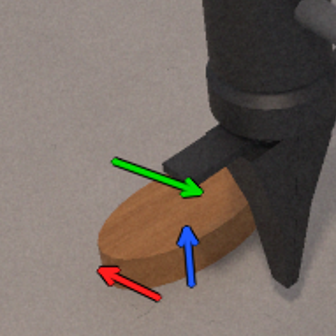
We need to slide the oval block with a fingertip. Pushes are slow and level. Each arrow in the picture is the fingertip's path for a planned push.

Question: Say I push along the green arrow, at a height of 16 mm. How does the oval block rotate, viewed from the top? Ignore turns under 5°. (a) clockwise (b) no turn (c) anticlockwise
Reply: a
